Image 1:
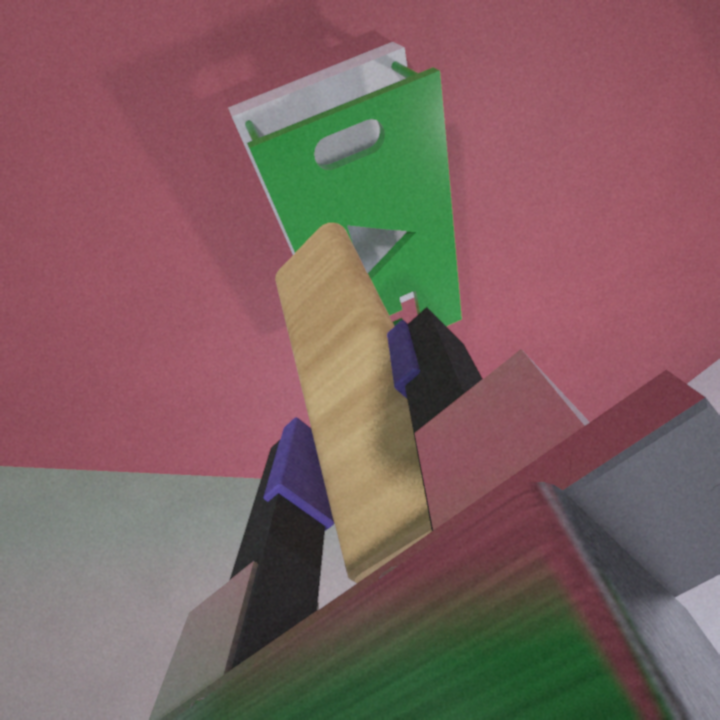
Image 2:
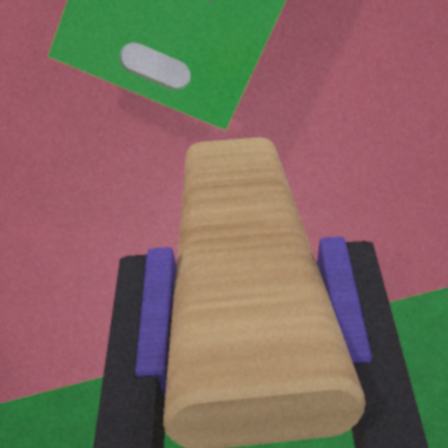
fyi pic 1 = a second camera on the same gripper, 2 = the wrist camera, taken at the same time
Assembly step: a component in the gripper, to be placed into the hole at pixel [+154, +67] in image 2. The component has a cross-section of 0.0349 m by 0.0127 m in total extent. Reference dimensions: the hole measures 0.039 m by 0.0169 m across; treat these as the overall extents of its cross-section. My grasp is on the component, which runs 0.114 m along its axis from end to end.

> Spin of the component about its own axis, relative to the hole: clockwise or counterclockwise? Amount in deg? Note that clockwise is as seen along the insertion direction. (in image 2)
Counterclockwise, 27°

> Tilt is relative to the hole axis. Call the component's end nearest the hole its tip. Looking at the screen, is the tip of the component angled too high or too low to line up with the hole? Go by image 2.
Too high

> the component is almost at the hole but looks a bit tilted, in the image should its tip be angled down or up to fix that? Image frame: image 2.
its tip should be angled down.

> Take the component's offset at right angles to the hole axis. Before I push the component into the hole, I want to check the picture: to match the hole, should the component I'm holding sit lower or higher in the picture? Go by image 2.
higher

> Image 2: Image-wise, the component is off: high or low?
Low

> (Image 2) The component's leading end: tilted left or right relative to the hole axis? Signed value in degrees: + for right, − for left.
-3

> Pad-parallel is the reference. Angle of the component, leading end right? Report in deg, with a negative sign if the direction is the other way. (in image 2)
-3
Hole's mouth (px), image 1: (350, 145)
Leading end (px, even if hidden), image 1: (310, 257)
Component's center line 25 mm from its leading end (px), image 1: (324, 295)
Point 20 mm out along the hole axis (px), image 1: (362, 159)
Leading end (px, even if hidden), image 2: (230, 154)
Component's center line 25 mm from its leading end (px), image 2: (234, 183)
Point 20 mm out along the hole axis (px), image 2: (148, 75)
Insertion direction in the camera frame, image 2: [-0.02, -0.26, 0.96]
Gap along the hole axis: 7.92 cm
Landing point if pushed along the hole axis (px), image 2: (230, 100)
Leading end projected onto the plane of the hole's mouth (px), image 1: (271, 177)
